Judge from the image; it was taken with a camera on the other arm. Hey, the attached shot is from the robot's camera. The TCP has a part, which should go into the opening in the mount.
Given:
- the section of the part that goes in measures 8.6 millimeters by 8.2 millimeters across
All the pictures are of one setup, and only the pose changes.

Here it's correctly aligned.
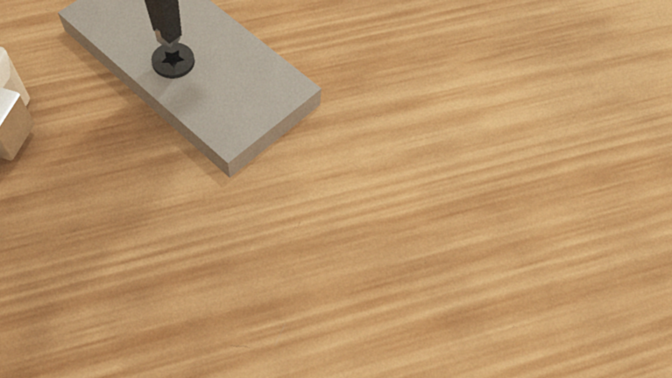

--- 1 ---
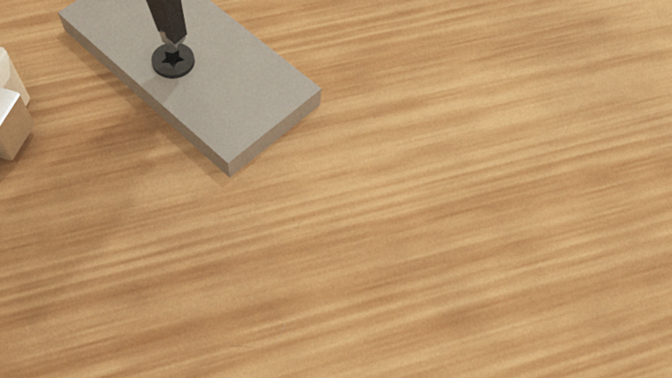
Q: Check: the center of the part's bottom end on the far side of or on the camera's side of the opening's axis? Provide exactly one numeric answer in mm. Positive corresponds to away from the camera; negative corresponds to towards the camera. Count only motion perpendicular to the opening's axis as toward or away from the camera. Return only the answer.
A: -2.4
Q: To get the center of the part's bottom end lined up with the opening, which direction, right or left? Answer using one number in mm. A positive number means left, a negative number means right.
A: +2.0
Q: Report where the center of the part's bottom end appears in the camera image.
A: x=175, y=42
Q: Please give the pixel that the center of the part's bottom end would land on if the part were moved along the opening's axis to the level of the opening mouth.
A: x=179, y=62
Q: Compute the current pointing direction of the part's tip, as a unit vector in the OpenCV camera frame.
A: [0.02, 0.38, 0.93]

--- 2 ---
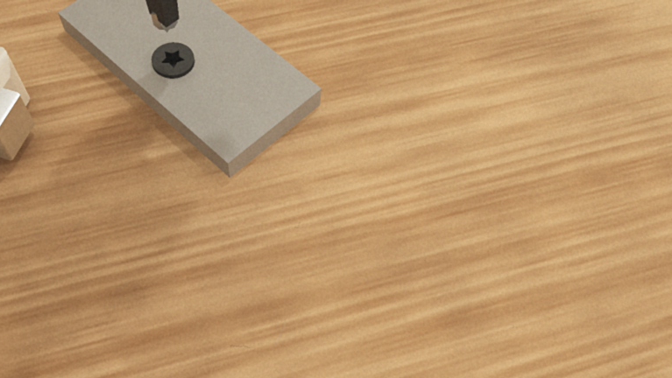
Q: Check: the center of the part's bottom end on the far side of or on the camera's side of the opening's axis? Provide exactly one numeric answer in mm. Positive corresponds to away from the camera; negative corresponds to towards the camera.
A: -0.1
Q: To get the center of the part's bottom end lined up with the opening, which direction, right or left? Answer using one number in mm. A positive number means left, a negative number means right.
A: 0.0
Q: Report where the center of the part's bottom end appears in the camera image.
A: x=166, y=26
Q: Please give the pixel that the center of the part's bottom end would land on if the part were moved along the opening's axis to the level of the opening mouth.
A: x=172, y=58
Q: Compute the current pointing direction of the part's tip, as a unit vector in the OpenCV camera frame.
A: [-0.02, 0.44, 0.90]

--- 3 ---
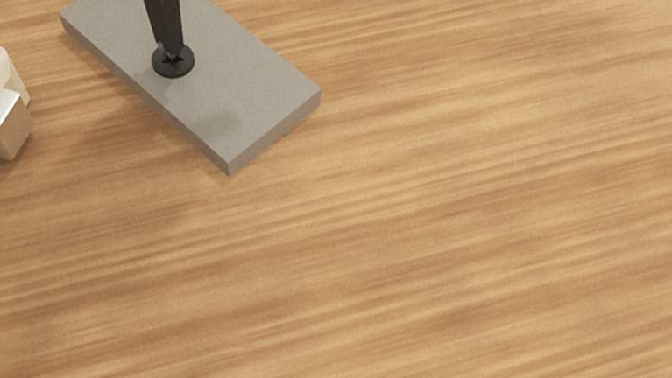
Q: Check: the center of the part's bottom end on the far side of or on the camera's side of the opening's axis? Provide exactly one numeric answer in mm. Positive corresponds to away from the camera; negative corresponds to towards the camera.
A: 0.0
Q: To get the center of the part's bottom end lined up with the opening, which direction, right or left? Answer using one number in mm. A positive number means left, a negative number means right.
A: 0.0
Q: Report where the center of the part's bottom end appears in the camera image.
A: x=171, y=54
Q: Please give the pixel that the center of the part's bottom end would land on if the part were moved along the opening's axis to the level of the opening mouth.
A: x=172, y=58
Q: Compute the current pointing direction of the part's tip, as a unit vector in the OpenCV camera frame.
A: [-0.02, 0.44, 0.90]

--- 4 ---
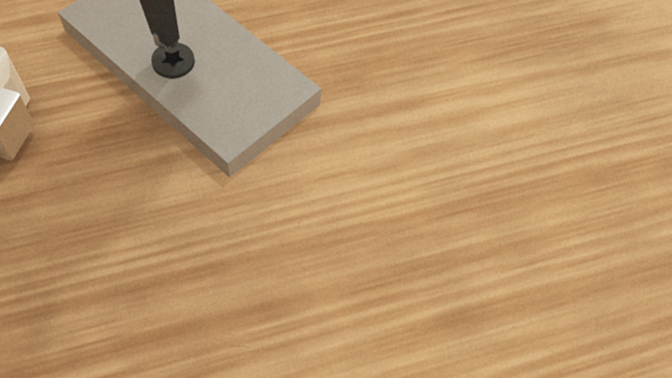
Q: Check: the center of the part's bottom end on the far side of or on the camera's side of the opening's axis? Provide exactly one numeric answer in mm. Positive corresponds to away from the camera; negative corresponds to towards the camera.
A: +1.5
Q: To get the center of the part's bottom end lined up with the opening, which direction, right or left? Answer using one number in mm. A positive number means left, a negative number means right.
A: -0.8
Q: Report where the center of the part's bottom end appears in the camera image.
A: x=167, y=45
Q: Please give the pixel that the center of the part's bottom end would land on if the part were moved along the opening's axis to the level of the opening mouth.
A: x=170, y=55
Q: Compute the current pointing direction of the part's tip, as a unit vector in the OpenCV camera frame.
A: [0.00, 0.38, 0.92]

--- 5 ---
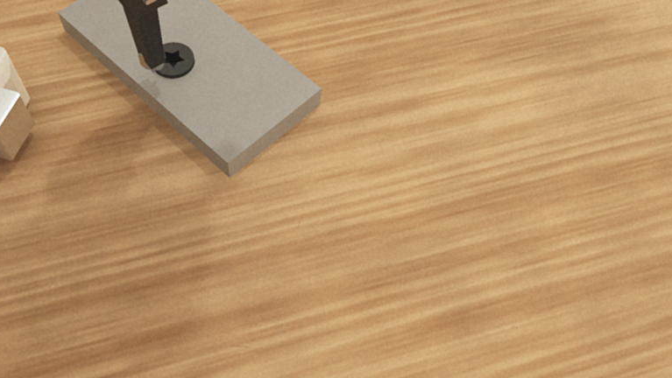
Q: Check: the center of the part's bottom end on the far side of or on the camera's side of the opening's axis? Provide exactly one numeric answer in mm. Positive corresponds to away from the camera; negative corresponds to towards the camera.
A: -7.1
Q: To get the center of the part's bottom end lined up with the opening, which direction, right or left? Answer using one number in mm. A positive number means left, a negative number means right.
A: -7.4
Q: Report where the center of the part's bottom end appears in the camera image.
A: x=154, y=67
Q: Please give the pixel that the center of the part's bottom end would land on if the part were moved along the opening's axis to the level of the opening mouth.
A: x=156, y=76
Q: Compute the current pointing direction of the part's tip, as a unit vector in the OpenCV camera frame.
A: [-0.02, 0.44, 0.90]

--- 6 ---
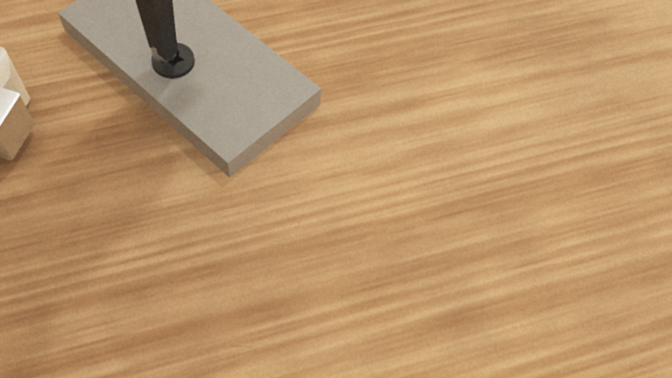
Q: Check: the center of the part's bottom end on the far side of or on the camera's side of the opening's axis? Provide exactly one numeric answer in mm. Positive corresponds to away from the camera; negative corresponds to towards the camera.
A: -1.9
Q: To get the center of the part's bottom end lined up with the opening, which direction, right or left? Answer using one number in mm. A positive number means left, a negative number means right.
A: -2.7
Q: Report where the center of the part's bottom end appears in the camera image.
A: x=165, y=59
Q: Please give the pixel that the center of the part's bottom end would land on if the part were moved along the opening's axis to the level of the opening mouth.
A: x=166, y=63
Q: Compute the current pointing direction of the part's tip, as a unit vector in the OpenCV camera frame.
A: [-0.03, 0.44, 0.90]

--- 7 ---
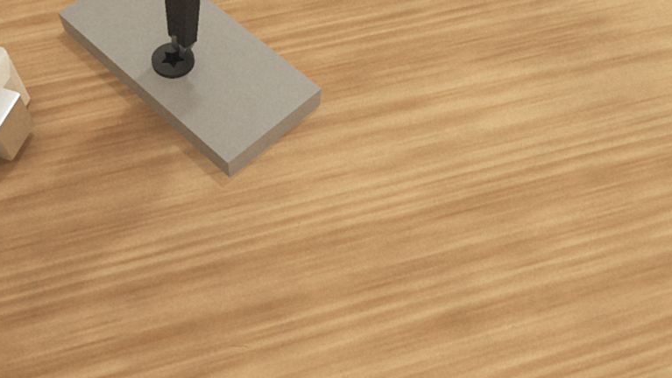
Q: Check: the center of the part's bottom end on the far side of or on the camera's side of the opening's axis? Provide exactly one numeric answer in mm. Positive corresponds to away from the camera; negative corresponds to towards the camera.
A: +2.6
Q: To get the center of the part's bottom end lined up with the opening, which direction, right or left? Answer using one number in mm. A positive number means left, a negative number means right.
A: +4.4
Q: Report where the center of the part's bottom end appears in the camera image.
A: x=182, y=48
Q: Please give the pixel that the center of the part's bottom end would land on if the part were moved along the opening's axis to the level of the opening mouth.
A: x=183, y=51
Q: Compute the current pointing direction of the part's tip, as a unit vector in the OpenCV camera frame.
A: [-0.14, 0.48, 0.87]
